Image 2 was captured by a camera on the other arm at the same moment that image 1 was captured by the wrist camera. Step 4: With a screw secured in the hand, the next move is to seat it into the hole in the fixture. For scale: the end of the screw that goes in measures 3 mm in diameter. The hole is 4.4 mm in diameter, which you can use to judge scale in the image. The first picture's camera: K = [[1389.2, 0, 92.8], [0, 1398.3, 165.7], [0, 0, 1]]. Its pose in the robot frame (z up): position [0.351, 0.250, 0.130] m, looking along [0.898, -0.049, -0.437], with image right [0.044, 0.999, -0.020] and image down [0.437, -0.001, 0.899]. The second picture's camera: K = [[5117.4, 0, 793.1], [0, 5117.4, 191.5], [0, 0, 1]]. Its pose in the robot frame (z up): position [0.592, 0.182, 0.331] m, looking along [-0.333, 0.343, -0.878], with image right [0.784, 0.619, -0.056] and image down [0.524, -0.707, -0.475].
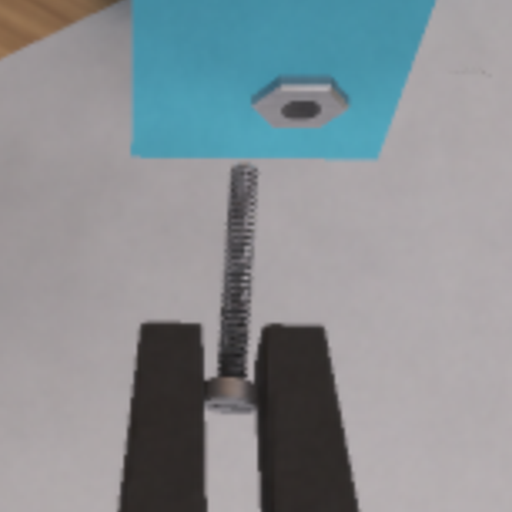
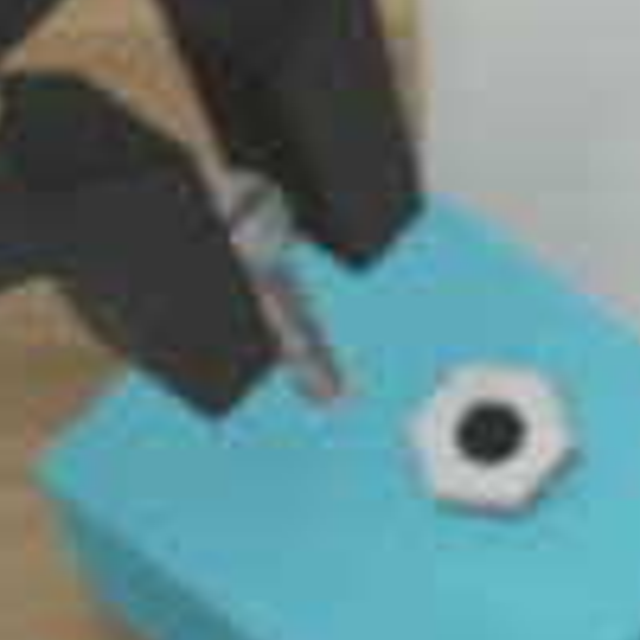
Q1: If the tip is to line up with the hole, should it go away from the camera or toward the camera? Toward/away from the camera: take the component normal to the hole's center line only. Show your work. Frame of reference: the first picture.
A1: The first picture: tip at [244, 168], hole at [300, 110]
The second picture: tip at [325, 390], hole at [490, 432]
Let g be the gap along the axis, d the offset away from the first picture's camera, and s the offset to the right in the first picture
s ≈ -6.1 mm
In the first picture it looks 5.6 mm out along the axis: 0.88 g + 0.47 d + 0.01 s = 5.6
In the second picture it looks 4.7 mm out along the axis: 0.45 g - 0.66 d + 0.61 s = 4.7
Solving: g = 9.7 mm, d = -6.1 mm
Final answer: away
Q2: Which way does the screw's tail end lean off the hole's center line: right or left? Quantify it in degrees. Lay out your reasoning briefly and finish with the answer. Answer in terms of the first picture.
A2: Tip at [244, 168]
20 mm back along its center line: [232, 359]
If it were straight, that would be at [250, 359]
The difference has a component of 17.9 px left
At about 10.57 px/mm, that's 17.9 / 10.57 = 1.7 mm
Its tail end leans asin(1.7 / 20) = 5° that way, so its tip points right
Final answer: 5° left
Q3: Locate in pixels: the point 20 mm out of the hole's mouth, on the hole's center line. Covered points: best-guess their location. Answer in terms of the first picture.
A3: [309, 285]
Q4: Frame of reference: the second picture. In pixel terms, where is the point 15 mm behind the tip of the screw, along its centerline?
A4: [273, 287]
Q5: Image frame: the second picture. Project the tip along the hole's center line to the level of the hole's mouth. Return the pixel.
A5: [347, 462]
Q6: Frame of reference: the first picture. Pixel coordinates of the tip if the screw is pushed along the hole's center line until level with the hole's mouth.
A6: [242, 85]
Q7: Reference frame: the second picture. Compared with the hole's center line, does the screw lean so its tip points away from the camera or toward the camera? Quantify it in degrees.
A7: 3° away
